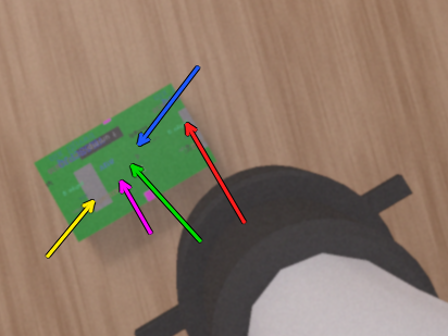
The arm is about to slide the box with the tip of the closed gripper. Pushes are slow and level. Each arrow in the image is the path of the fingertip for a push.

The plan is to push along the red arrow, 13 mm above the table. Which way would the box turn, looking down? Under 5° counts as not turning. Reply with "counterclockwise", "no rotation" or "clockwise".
counterclockwise
